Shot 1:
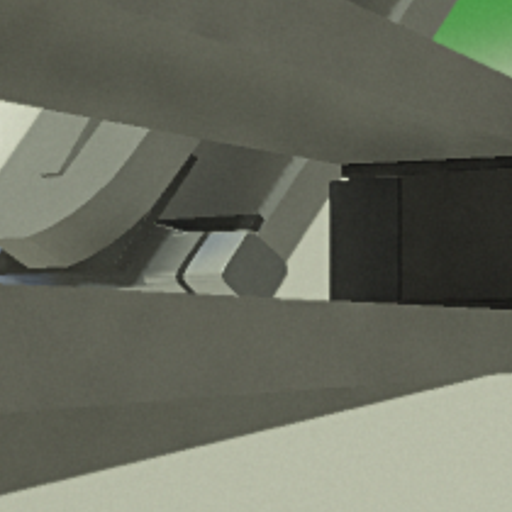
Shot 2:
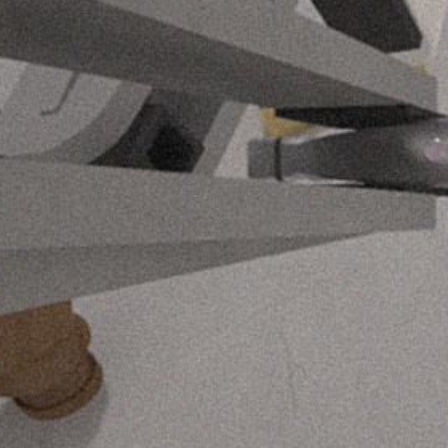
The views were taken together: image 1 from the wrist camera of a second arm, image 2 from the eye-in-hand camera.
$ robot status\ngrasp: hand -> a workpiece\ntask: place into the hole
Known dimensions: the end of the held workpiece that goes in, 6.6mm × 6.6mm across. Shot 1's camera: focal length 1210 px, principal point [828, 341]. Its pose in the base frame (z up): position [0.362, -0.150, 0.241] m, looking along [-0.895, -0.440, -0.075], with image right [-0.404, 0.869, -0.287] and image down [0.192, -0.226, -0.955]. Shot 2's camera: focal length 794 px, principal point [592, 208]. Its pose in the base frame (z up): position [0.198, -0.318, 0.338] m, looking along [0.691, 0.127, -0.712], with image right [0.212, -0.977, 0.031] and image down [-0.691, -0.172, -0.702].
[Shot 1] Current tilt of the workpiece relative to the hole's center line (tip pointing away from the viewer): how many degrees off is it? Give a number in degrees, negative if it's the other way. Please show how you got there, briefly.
Tip at [256, 272]
30 mm back along its center line: [56, 278]
If it were straight, that would be at [60, 278]
The difference has a component of 4.3 px toward the viewer
At about 8.99 px/mm, that's 4.3 / 8.99 = 0.5 mm
Its tail end leans asin(0.5 / 30) = 1° that way, so its tip points away from the viewer
So: 1

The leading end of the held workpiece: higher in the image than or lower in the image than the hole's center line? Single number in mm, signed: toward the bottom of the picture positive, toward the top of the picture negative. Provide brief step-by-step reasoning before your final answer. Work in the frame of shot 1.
Tip at [256, 272], hole at [371, 245]
Gap along the axis ≈ 15.4 mm
Pushed straight in, it lands at [372, 268]
Its miss has a component of 23.0 px toward the bottom of the picture
Scale that way ≈ 10.61 px/mm
Offset = 23.0 / 10.61 = 2.2 mm
So: 2.2

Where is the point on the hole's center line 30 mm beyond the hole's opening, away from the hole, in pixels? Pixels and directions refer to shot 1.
[154, 255]

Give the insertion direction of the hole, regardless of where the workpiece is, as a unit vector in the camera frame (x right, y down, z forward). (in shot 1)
[0.91, 0.00, -0.41]

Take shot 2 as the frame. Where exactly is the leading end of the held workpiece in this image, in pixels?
[261, 161]

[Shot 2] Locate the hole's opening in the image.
[171, 152]

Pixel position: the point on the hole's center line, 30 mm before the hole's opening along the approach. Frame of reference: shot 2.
[337, 149]

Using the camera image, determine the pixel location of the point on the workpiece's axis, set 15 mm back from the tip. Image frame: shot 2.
[347, 158]

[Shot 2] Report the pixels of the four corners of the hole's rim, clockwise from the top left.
[167, 119], [196, 149], [176, 185], [144, 156]

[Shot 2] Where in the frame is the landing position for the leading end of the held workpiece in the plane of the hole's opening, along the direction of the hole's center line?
[180, 162]
